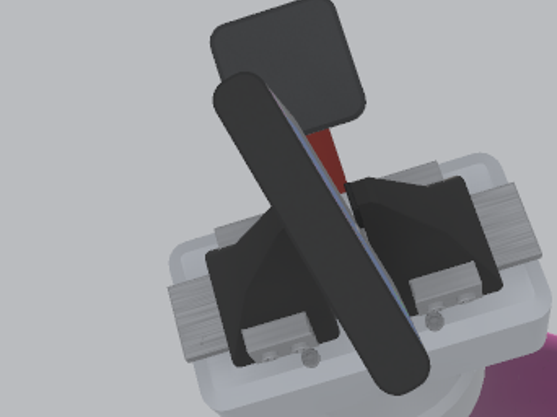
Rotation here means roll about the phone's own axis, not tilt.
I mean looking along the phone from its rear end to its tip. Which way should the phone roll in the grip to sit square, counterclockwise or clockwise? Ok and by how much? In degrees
13° counterclockwise
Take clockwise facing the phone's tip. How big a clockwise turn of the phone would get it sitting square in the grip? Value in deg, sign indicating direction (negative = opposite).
13
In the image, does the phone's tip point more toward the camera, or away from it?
Toward
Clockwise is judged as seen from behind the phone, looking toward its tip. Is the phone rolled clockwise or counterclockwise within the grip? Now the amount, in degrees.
13° clockwise
